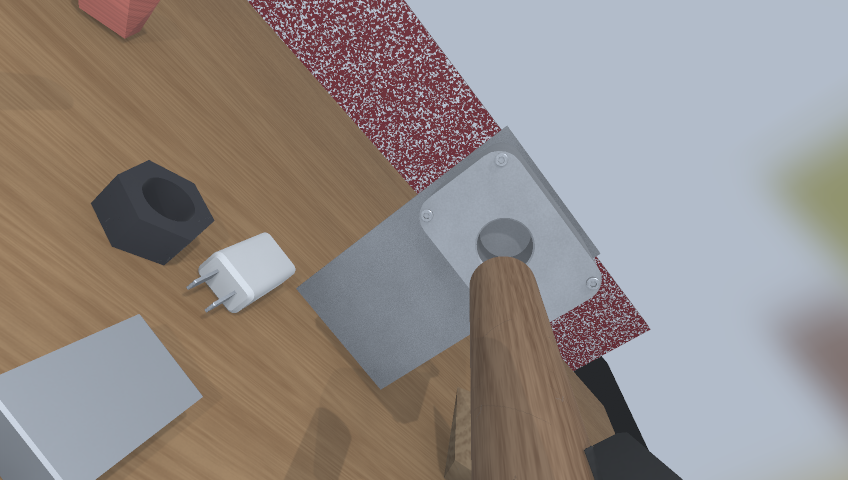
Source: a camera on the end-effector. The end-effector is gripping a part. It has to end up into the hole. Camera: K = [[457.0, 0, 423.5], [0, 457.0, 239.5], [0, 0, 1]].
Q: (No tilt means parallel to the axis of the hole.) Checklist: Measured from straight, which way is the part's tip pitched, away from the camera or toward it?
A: The tip is pitched 4° toward the camera.
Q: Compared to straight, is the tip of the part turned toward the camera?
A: Yes
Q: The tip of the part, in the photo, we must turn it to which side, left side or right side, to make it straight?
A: right
